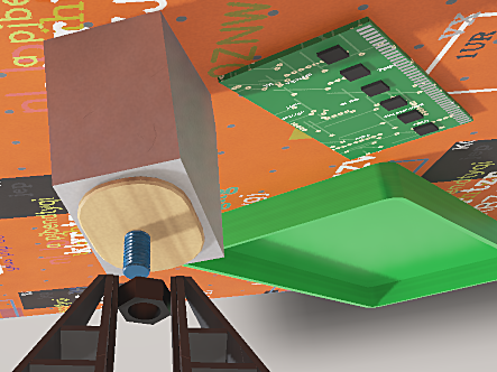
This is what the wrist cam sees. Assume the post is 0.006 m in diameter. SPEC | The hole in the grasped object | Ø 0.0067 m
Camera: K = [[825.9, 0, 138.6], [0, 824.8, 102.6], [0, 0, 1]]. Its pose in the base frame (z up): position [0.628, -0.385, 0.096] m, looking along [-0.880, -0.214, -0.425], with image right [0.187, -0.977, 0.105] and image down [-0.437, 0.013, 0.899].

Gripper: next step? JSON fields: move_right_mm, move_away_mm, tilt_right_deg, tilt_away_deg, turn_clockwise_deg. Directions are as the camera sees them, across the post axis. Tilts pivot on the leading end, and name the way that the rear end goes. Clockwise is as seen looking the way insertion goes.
{"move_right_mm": -1.9, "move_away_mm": 3.3, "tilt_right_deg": 1, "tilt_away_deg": -2, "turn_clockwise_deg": 0}

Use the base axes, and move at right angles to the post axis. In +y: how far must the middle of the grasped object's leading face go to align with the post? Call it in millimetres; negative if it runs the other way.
1.4

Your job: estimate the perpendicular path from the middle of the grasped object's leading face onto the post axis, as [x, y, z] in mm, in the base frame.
[-3.4, 1.4, 1.0]

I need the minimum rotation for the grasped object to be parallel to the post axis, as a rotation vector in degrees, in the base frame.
[0, 2, -1]

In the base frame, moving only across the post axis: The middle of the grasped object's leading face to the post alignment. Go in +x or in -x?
-x

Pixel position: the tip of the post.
[136, 272]

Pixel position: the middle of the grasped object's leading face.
[145, 289]

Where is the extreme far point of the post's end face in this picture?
[136, 280]

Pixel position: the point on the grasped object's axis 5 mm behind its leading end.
[144, 310]

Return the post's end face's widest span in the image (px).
27 px

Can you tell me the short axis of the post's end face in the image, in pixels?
16 px

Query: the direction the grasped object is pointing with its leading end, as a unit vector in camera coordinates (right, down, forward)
[0.03, -0.71, 0.70]

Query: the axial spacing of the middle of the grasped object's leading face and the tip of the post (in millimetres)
6.4 mm

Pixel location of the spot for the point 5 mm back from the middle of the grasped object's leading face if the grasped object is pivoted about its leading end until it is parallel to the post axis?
[144, 310]

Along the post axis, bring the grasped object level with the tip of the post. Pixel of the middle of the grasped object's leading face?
[145, 263]
